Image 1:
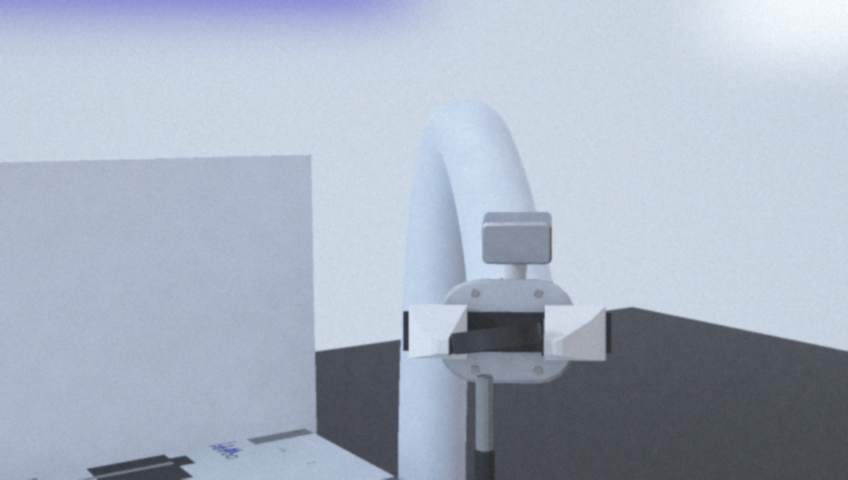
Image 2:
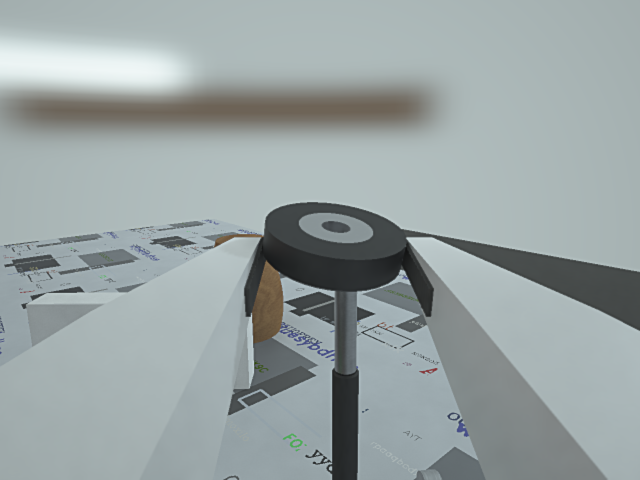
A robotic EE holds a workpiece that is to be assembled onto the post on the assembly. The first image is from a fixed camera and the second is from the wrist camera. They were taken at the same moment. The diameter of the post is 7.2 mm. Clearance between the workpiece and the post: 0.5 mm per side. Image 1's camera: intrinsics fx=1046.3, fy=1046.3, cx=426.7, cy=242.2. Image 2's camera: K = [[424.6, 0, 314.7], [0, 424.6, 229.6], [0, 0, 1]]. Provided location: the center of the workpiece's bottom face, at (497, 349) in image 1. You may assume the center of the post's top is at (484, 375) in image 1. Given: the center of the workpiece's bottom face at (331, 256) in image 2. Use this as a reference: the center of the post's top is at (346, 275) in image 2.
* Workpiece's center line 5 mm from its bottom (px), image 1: (496, 338)
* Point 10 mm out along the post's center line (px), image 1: (484, 353)
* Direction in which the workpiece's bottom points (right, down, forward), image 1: [0.11, 0.99, -0.10]
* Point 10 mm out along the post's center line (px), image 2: (346, 244)
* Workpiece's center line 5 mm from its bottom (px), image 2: (333, 241)
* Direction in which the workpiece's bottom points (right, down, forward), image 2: [-0.12, 0.91, 0.39]
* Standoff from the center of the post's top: 9 mm
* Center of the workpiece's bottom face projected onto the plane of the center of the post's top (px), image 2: (331, 286)
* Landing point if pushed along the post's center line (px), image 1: (497, 369)

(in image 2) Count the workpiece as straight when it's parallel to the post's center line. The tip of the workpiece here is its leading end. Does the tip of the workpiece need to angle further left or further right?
Further right

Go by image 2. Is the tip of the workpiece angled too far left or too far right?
Too far left

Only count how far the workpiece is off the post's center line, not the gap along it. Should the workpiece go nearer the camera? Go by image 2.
No

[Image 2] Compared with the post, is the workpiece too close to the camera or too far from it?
Too close

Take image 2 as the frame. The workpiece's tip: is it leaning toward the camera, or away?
away

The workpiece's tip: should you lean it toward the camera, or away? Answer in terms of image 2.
toward
